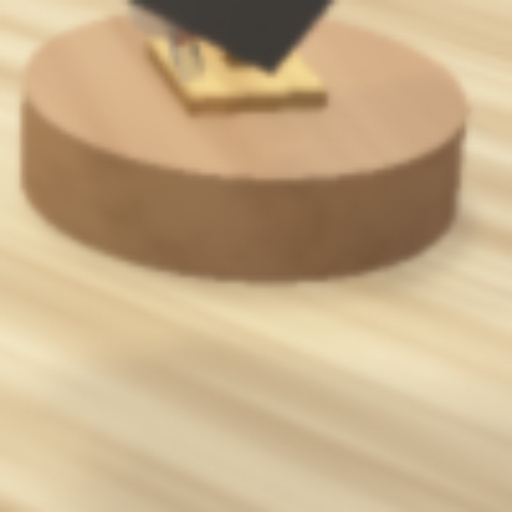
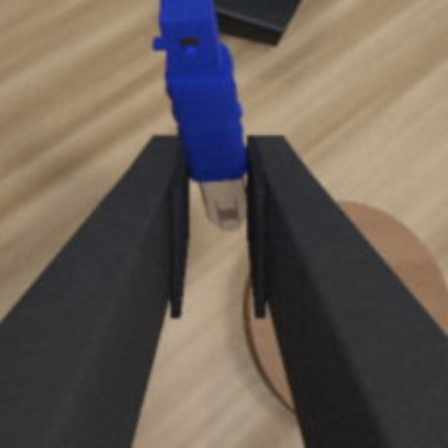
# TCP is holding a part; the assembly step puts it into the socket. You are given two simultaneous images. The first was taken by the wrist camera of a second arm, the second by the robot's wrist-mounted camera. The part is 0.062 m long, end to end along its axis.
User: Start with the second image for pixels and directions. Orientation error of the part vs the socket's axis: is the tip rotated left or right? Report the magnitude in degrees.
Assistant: 12° right

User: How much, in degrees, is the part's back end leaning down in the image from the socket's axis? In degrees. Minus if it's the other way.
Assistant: -17

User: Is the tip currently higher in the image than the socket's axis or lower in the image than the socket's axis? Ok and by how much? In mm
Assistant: 13.3 mm higher

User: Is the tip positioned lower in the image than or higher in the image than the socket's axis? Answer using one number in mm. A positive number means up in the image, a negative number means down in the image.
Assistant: 13.3

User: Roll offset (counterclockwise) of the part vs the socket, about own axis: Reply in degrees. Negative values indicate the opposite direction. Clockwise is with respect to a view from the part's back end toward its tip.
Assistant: 0
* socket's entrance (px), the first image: (235, 60)
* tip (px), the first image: (188, 69)
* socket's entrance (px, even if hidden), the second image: (360, 306)
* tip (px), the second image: (231, 226)
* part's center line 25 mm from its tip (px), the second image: (216, 156)
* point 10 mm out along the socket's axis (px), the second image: (375, 303)
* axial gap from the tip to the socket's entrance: 11.2 mm
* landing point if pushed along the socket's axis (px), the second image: (224, 234)
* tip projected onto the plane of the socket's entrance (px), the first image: (182, 189)

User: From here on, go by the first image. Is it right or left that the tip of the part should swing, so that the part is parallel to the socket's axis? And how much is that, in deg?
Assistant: Hard to tell from this view: somewhere between 38° left and 4° left. A closer look or another angle would help.
